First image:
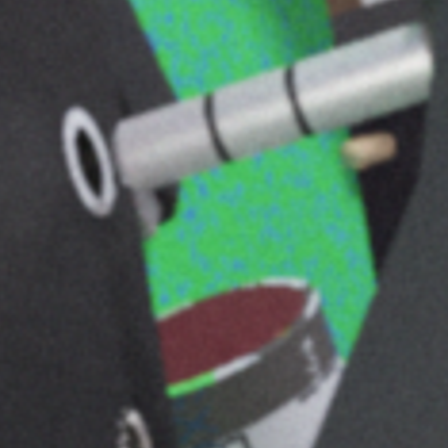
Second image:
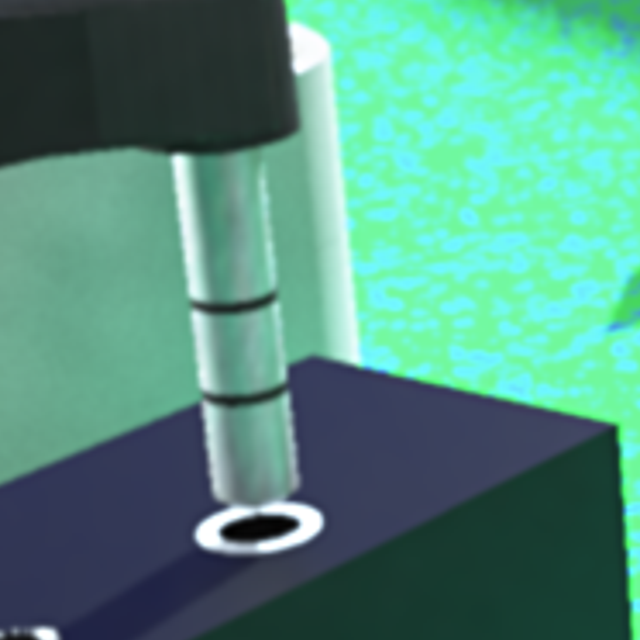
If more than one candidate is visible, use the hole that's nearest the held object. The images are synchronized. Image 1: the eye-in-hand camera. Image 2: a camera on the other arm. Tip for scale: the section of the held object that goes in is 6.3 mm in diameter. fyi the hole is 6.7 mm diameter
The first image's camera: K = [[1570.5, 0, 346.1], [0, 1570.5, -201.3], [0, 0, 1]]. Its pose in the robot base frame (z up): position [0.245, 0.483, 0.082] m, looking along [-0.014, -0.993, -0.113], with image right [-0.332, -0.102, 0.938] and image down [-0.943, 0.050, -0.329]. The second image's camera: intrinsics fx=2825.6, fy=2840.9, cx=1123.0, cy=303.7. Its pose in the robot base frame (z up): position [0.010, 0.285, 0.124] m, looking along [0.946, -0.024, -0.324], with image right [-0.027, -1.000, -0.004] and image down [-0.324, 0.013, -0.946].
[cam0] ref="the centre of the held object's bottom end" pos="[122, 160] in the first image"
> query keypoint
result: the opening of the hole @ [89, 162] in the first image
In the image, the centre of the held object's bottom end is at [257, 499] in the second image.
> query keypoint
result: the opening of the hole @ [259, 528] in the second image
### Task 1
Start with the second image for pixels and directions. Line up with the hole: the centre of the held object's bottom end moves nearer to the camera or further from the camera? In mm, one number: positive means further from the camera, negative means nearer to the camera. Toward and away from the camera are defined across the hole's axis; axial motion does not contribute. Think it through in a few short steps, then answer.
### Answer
The second image: tip at [257, 499], hole at [259, 528]
The first image: tip at [122, 160], hole at [89, 162]
Let g be the gap along the axis, d the offset away from the second image's camera, and s the offset to the right in the second image
s ≈ 0.1 mm
In the second image it looks 2.3 mm out along the axis: 0.93 g + 0.38 d = 2.3
In the first image it looks 0.7 mm across the axis (down is positive): -0.89 d - 0.46 s = 0.7
Solving: g = 2.8 mm, d = -0.8 mm
=> 0.8
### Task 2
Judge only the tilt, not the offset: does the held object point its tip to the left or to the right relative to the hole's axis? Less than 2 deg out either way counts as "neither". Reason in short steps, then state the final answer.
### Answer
Tip at [257, 499]
20 mm back along its center line: [229, 258]
If it were straight, that would be at [230, 258]
The difference has a component of 1.2 px to the left
At about 13.57 px/mm, that's 1.2 / 13.57 = 0.1 mm
Its tail end leans asin(0.1 / 20) = 0° that way
=> neither
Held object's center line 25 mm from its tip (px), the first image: [388, 72]
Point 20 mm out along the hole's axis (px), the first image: [300, 92]
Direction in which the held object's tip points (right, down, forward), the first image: [-0.94, 0.33, 0.12]
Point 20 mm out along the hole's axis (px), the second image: [233, 290]
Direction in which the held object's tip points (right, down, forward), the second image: [0.01, 0.95, 0.32]
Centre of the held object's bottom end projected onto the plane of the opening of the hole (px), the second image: [261, 532]
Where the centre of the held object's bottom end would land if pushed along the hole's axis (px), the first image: [93, 169]
